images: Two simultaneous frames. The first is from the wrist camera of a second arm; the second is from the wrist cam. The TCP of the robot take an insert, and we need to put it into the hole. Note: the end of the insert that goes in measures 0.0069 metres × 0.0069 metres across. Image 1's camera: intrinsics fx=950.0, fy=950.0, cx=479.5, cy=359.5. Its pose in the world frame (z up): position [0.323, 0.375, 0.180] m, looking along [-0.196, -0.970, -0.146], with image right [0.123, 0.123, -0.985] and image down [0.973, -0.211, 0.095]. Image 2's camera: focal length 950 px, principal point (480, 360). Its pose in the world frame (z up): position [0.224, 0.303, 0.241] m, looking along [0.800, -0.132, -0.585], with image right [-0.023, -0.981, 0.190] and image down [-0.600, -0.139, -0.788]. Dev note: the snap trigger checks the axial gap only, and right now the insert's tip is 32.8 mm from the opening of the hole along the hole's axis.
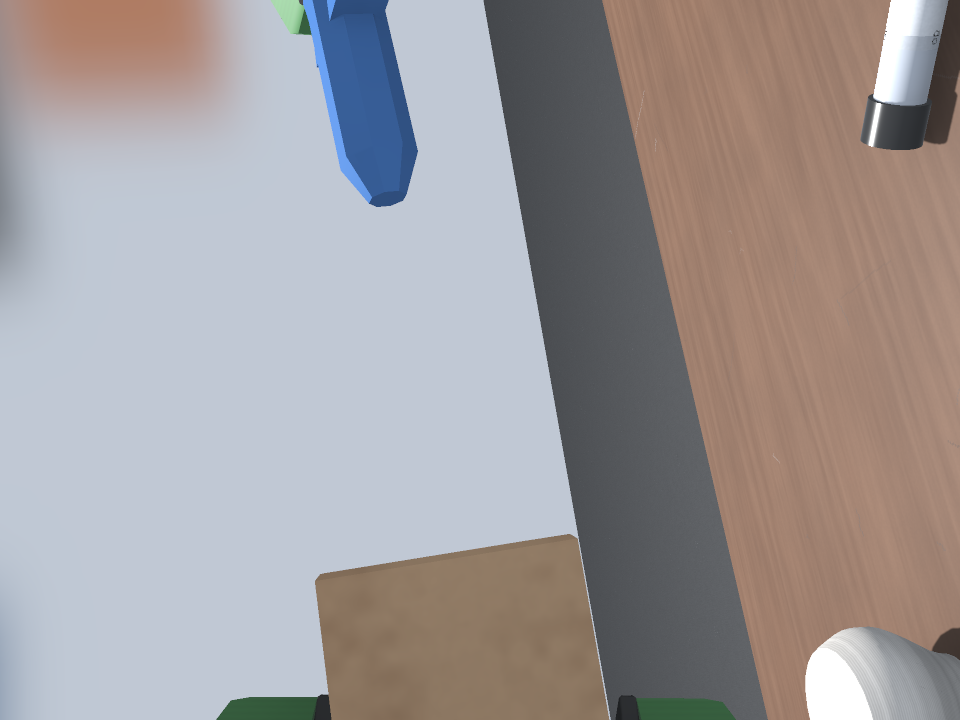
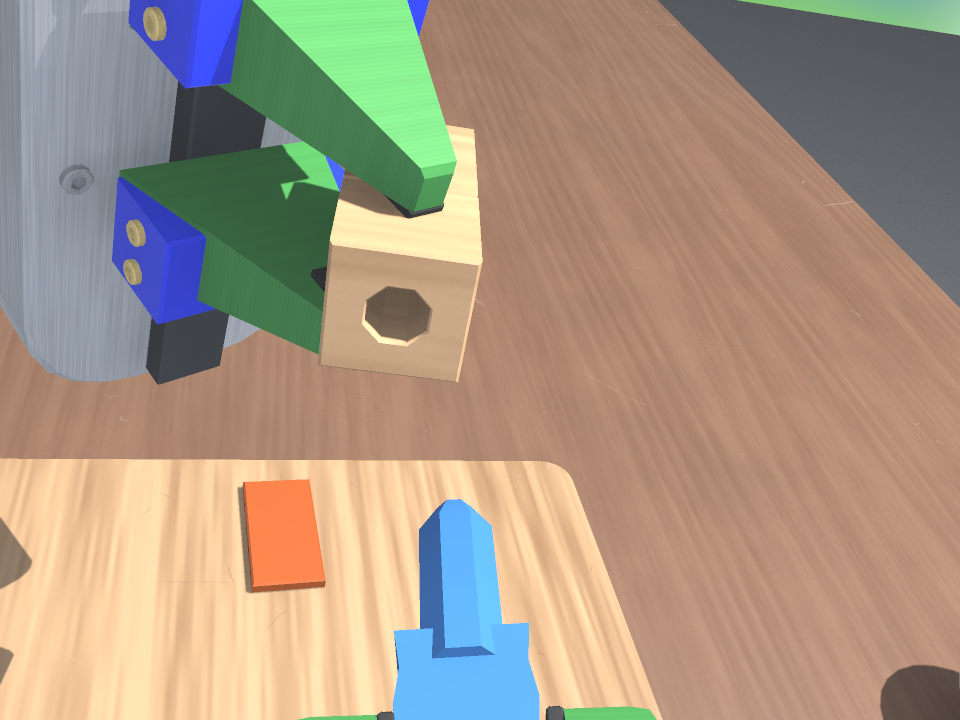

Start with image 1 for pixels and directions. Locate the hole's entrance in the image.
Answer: (435, 555)

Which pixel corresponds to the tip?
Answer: (387, 199)

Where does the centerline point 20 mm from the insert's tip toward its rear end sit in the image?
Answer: (345, 10)

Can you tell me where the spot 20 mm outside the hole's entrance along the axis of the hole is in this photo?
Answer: (400, 312)

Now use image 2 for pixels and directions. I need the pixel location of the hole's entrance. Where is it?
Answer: (397, 316)

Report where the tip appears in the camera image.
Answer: (454, 512)

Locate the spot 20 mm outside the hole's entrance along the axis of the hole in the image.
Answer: (389, 415)

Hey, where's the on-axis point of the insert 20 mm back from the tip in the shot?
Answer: (464, 674)

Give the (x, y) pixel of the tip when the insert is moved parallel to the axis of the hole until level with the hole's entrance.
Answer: (452, 331)

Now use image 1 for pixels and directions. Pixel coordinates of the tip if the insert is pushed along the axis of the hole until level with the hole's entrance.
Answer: (440, 554)

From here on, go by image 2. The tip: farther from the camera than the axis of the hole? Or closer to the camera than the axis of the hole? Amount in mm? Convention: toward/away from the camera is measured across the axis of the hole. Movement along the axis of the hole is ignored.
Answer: farther, 1.9 mm

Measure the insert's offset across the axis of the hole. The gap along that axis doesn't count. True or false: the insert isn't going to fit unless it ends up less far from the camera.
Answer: True

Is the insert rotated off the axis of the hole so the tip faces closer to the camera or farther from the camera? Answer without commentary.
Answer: farther

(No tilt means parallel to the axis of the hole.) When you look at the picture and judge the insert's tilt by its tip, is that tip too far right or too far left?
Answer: The tip is too far left.

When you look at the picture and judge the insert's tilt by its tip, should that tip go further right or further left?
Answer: The tip should go further right.

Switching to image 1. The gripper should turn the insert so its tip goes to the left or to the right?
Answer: So the tip goes to the left.

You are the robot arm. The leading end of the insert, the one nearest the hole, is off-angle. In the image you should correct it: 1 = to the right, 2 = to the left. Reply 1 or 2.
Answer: 2
